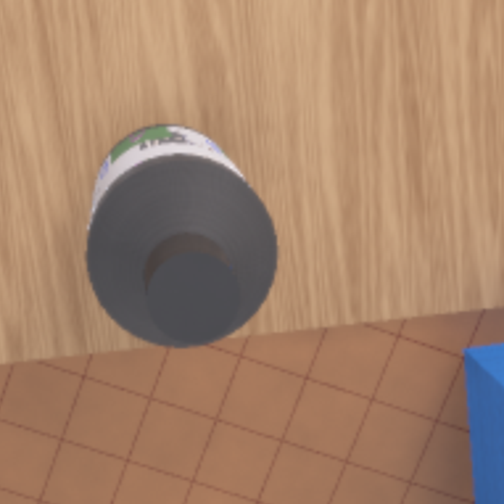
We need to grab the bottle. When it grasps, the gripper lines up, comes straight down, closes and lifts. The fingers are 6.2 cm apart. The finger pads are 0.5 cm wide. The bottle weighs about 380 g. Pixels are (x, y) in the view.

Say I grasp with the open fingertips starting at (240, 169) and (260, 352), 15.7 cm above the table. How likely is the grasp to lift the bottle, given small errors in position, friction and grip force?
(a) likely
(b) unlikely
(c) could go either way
b
